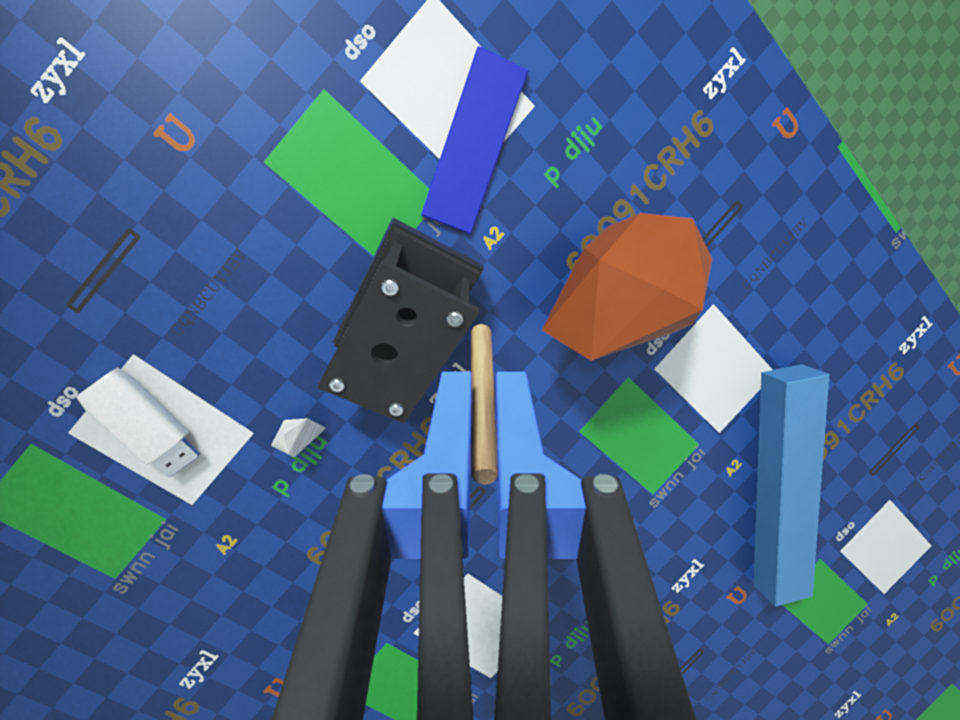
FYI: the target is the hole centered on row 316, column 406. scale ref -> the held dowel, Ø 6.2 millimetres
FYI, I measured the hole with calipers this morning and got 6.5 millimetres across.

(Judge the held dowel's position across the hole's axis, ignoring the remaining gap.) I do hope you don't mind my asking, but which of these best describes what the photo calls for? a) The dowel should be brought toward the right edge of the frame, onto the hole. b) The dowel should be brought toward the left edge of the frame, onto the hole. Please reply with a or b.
b

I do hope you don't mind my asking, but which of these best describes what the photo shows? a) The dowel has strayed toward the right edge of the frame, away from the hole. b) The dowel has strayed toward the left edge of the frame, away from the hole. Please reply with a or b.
a

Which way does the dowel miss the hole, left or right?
right
